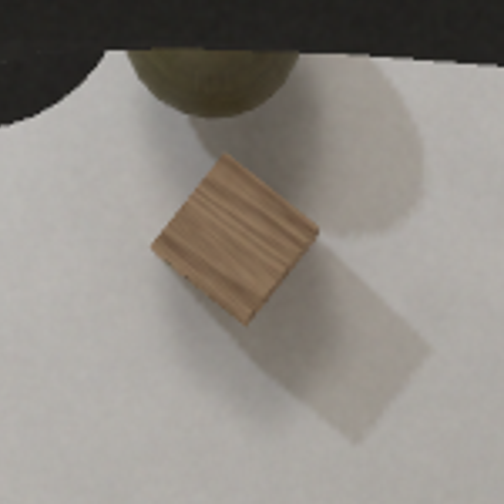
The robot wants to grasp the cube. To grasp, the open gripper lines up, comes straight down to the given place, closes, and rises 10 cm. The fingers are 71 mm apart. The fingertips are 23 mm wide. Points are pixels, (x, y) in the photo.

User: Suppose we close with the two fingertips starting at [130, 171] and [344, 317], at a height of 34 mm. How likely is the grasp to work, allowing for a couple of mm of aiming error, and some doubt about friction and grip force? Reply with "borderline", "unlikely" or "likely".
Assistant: borderline
